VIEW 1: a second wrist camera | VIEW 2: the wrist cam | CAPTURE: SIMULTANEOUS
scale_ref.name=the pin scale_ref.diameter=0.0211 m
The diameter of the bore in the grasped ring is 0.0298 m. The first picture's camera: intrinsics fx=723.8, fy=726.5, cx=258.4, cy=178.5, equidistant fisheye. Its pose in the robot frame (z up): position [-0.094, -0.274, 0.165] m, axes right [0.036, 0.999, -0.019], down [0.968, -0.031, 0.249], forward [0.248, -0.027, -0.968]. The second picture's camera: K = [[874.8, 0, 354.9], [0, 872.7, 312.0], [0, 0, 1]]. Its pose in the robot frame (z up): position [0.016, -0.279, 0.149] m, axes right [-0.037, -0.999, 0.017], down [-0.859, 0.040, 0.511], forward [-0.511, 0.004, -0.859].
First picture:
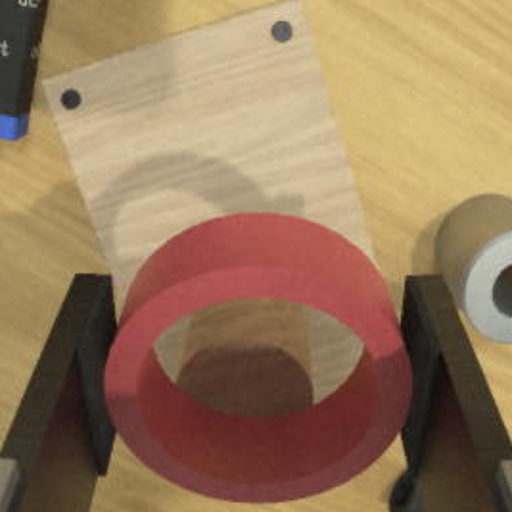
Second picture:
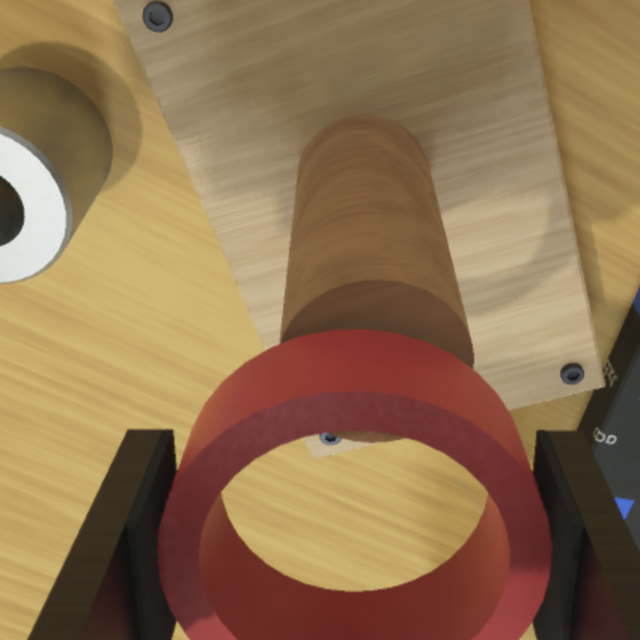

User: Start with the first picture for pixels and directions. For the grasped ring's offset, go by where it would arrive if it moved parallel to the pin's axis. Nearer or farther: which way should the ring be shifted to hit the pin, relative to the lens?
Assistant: Farther
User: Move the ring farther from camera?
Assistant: Yes
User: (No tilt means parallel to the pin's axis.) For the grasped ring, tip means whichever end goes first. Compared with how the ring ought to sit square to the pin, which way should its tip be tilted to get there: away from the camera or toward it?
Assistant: Away from the camera
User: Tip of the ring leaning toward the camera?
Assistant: Yes
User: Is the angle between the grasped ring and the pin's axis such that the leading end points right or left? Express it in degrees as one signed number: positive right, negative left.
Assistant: -1
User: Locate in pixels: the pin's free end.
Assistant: (243, 400)
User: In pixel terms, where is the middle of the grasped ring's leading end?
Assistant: (258, 335)
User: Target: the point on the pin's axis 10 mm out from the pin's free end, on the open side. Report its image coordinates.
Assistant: (240, 438)
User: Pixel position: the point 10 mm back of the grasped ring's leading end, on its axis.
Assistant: (258, 381)
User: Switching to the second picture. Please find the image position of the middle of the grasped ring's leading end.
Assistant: (354, 483)
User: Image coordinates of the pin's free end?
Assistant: (375, 366)
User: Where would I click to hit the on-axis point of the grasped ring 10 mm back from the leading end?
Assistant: (354, 540)
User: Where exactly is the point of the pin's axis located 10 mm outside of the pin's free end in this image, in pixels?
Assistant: (379, 423)
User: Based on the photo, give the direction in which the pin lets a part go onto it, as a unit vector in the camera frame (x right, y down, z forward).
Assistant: [-0.02, -0.51, 0.86]
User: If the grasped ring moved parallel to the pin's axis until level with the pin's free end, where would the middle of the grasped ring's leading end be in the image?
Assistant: (354, 460)
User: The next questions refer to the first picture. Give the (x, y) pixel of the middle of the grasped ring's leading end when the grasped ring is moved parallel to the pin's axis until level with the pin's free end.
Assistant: (259, 323)
